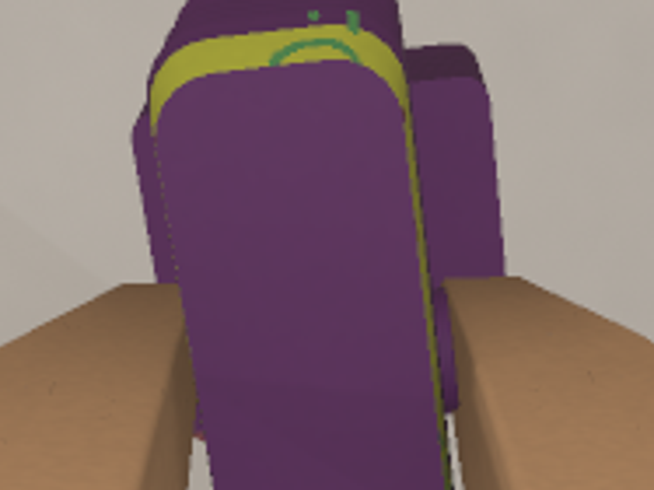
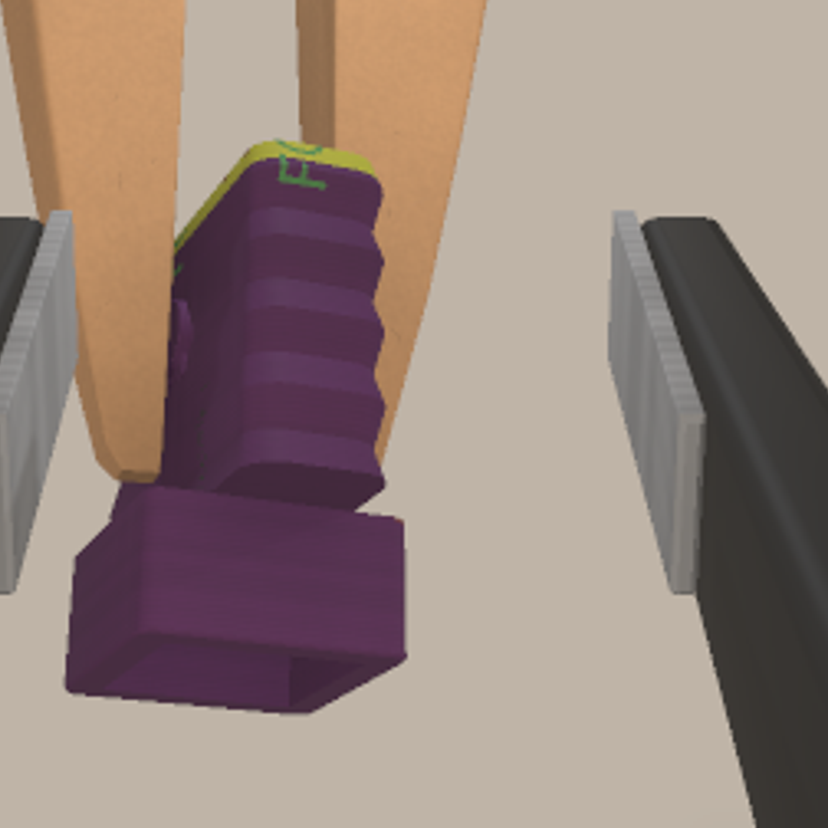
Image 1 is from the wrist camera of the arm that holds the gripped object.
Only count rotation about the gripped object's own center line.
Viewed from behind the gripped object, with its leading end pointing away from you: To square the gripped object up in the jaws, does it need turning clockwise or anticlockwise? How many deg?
clockwise, 6.2°

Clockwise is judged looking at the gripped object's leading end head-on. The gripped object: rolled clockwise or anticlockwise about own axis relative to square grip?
clockwise

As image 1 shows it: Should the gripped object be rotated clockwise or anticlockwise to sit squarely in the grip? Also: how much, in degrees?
clockwise, 6.2°

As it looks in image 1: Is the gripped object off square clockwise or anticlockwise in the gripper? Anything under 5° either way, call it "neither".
anticlockwise
